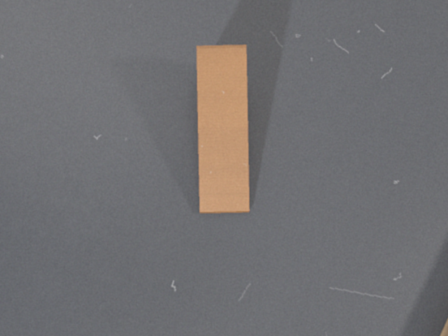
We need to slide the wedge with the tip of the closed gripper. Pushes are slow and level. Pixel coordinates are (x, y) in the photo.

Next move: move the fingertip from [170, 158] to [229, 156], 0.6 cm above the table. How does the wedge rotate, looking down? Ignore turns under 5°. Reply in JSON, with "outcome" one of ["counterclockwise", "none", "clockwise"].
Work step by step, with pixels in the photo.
In the photo, it goes mostly right.
The center of mass is at [221, 113]. Projected to the push's height, it's at [221, 118].
The push's line passes below the center of mass.
Pushing right, below the center of mass, turns it counterclockwise.
Answer: {"outcome": "counterclockwise"}
